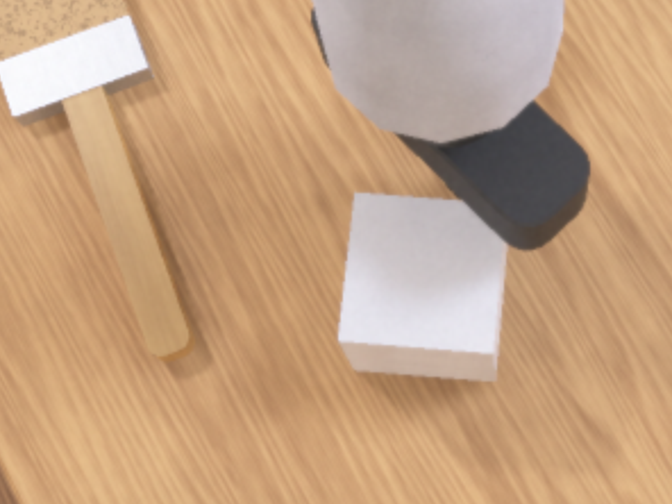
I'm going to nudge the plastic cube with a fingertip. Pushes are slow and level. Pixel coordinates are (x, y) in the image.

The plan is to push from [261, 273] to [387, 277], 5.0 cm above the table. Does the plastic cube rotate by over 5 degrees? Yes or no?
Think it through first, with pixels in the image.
In the image, it goes mostly right.
The center of mass is at [427, 290]. Projected to the push's height, it's at [424, 277].
The push's line passes through the center of mass.
Pushing right, through the center of mass, slides it with almost no turn.
Answer: No
